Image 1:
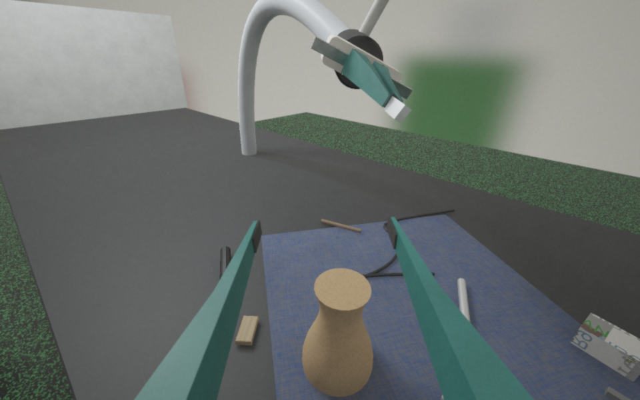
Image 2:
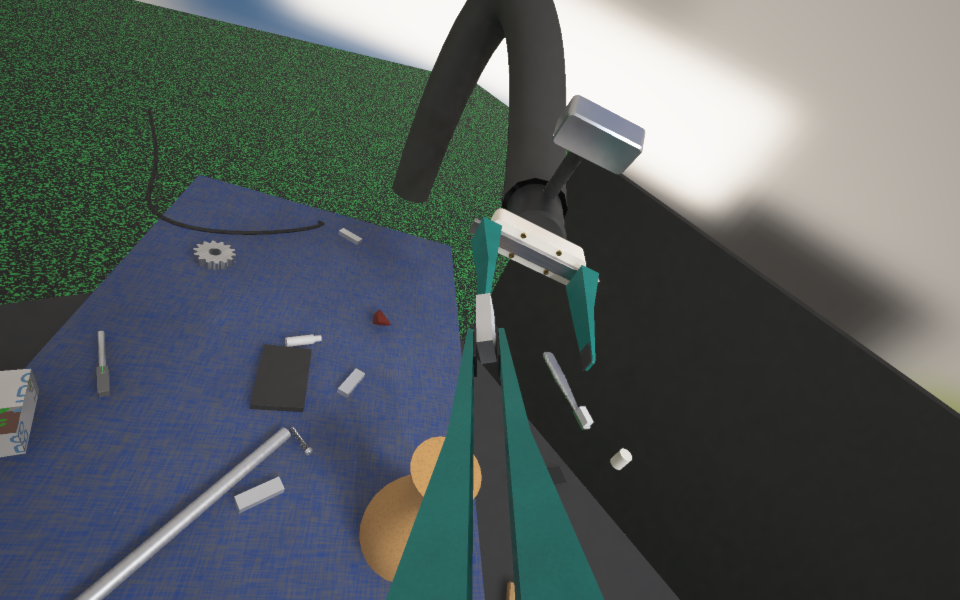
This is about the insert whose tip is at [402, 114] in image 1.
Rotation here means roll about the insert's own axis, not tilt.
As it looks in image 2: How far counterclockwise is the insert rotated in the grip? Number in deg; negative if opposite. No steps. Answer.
+8
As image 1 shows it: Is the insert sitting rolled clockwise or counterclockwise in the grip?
clockwise
